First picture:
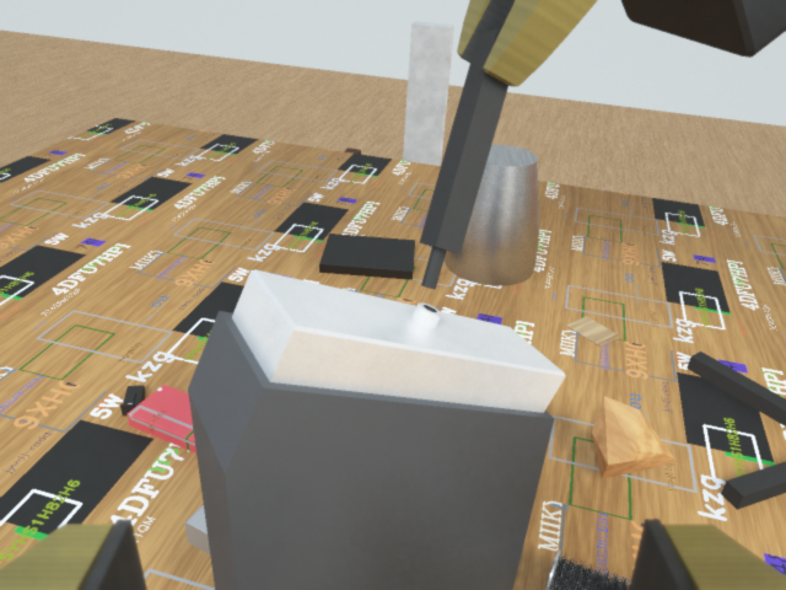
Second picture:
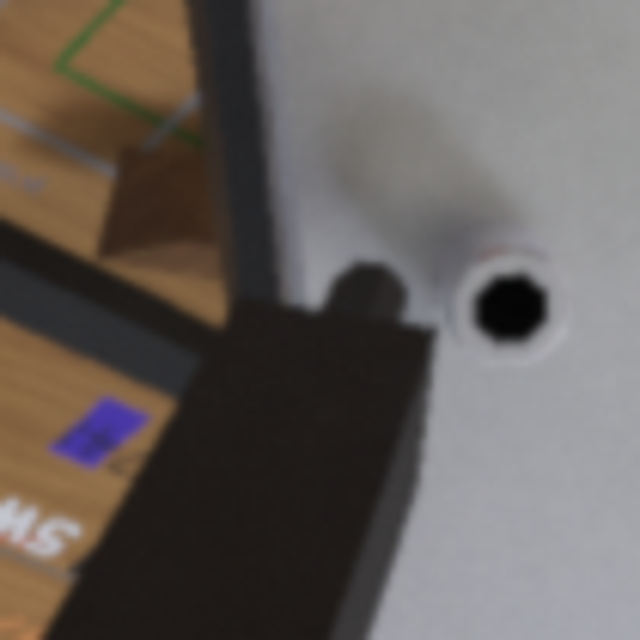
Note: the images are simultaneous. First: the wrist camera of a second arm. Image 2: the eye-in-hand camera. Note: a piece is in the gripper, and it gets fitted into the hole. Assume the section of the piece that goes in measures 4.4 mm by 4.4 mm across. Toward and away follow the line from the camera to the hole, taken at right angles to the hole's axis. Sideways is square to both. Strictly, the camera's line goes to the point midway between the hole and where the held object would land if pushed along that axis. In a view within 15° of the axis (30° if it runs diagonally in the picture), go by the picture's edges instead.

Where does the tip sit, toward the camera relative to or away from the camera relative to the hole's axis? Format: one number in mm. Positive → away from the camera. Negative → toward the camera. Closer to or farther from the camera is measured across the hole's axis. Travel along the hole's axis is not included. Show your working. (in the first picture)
The first picture: tip at (428,287), hole at (430,308)
The second picture: tip at (370,295), hole at (510,309)
Let g be the gap along the axis, d the offset away from the first picture's camera, and s the offset to the right in the first picture
s ≈ -3.5 mm
In the first picture it looks 5.7 mm out along the axis: 0.96 g + 0.28 d = 5.7
In the second picture it looks -4.2 mm out along the axis: 0.42 g - 0.81 d - 0.4 s = -4.2
Solving: g = 3.4 mm, d = 8.7 mm
=> 8.7
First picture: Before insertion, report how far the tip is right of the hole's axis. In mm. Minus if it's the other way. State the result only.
-3.5
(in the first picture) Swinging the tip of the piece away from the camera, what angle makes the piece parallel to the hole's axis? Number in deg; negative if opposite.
12
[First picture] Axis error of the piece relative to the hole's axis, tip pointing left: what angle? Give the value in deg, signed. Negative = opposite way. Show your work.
Tip at (428,287)
50 mm back along its center line: (472,133)
If it were straight, that would be at (502,140)
The difference has a component of 31.5 px left
At about 3.3 px/mm, that's 31.5 / 3.3 = 9.5 mm
Its rear end leans asin(9.5 / 50) = 11° that way, so its tip points right
=> -11
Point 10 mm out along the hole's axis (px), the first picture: (444,280)
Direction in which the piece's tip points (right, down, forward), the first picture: [-0.27, 0.96, 0.08]
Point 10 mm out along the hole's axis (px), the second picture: (543,377)
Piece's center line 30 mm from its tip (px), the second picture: (258,556)
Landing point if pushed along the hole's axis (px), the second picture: (363,274)
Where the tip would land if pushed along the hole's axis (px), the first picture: (423,296)
